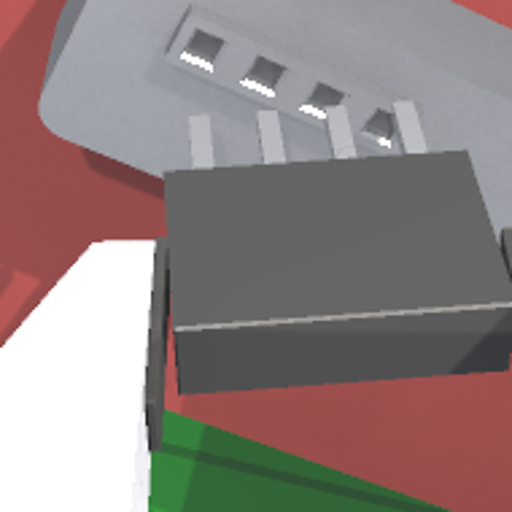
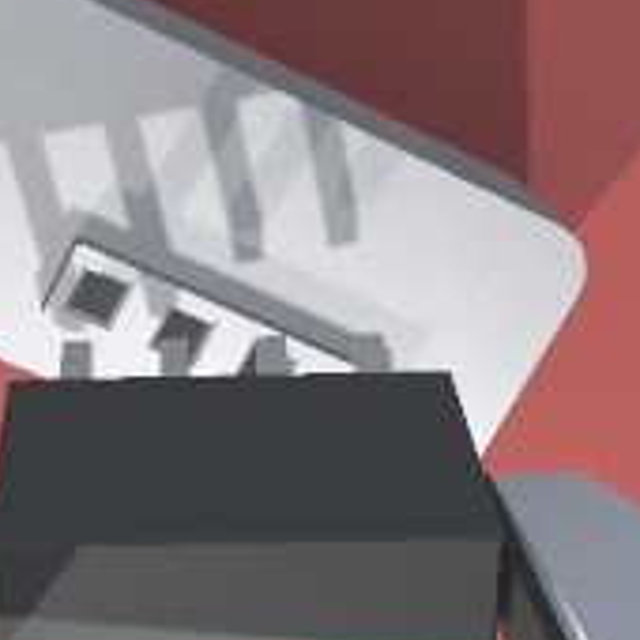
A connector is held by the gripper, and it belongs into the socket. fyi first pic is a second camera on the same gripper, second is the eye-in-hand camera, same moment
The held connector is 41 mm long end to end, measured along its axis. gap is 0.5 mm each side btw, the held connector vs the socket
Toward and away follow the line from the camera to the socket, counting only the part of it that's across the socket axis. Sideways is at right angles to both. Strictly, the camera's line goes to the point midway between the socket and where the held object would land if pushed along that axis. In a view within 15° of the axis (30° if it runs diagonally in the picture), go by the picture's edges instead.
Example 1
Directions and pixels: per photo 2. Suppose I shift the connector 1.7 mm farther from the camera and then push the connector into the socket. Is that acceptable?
Not yet. Swing the connector's back end 7° right, pivoting on its tip. Twist it 28° clockwise, as seen from its back end. Then make that move, and guide it straight in.
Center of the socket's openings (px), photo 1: (295, 89)
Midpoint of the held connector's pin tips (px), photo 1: (300, 116)
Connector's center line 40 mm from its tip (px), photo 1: (343, 342)
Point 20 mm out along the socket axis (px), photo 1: (294, 194)
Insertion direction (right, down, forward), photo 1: [0.04, -0.70, 0.72]
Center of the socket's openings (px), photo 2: (224, 353)
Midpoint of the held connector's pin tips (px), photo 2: (222, 350)
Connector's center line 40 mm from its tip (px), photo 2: (240, 590)
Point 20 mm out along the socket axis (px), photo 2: (260, 445)
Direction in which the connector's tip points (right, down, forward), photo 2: [0.04, -0.47, 0.88]
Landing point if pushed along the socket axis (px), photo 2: (216, 336)
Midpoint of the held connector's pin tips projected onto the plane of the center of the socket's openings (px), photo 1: (301, 100)
